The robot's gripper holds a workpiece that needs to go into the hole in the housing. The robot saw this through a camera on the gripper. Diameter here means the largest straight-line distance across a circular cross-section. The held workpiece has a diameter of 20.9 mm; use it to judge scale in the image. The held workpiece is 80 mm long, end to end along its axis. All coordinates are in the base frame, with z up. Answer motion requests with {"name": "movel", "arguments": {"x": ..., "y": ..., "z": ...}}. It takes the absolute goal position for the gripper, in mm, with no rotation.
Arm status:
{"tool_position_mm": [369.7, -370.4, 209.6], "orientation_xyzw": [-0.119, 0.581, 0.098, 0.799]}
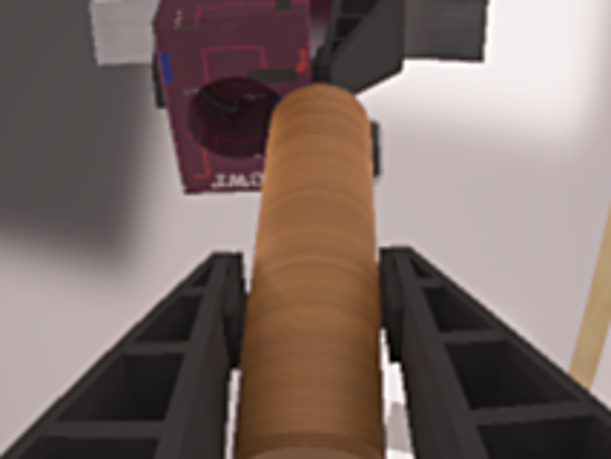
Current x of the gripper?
369.7 mm
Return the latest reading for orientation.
[-0.119, 0.581, 0.098, 0.799]
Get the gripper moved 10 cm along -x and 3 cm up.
{"name": "movel", "arguments": {"x": 269.7, "y": -370.4, "z": 239.6}}
